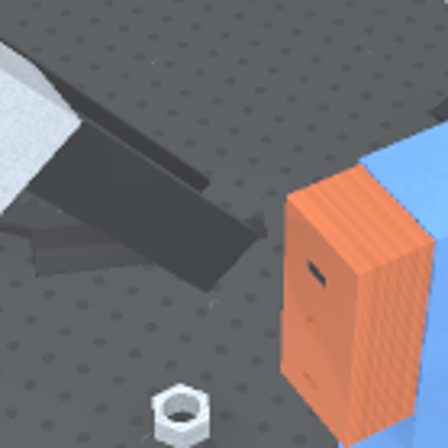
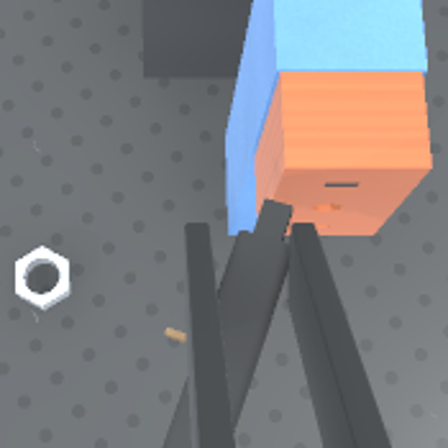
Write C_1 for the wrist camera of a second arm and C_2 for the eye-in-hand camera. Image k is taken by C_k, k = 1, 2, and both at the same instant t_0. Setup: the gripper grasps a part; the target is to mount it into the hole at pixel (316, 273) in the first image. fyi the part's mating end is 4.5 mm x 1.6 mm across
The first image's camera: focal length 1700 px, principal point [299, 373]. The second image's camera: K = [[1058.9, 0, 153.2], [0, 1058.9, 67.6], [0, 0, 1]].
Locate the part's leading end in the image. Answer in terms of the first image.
[264, 227]
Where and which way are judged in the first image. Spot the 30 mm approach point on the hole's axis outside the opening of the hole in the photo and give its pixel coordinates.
[164, 341]
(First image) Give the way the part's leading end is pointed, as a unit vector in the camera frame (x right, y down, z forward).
[0.98, -0.12, 0.18]
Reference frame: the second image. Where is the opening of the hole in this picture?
[341, 185]
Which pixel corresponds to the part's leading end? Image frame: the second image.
[279, 203]
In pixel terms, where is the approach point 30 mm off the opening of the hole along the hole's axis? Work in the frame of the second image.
[354, 382]
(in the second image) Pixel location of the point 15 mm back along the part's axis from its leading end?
[248, 295]
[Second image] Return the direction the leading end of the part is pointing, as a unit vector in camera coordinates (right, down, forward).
[0.35, -0.86, 0.37]
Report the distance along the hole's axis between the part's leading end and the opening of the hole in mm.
4 mm
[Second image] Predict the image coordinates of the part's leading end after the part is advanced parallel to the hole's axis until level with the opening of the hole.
[278, 178]
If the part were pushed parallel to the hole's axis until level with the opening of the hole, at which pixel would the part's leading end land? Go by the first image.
[284, 219]
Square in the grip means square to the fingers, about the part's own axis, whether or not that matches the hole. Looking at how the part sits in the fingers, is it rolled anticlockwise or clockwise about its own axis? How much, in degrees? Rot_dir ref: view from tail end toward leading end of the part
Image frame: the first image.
Hard to tell from this view: probably between 13 deg clockwise and 16 deg anticlockwise. I'd look again from closer, or from another side.
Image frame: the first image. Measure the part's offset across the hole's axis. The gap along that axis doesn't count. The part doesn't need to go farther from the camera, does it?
No, it doesn't.
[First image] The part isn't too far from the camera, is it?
Yes, it is.
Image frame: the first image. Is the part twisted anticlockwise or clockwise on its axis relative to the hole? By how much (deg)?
Unclear from this view: somewhere between 1 deg clockwise and 28 deg anticlockwise. A closer look or another angle would help.
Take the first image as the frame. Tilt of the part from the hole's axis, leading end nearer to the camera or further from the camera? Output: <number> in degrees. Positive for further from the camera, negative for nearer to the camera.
-12
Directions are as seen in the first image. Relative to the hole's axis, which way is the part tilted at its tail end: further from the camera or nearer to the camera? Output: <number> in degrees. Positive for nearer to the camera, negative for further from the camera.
-12
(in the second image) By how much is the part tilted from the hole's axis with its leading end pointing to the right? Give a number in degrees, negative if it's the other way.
20
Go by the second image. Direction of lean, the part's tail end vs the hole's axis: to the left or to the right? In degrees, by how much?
20 deg left
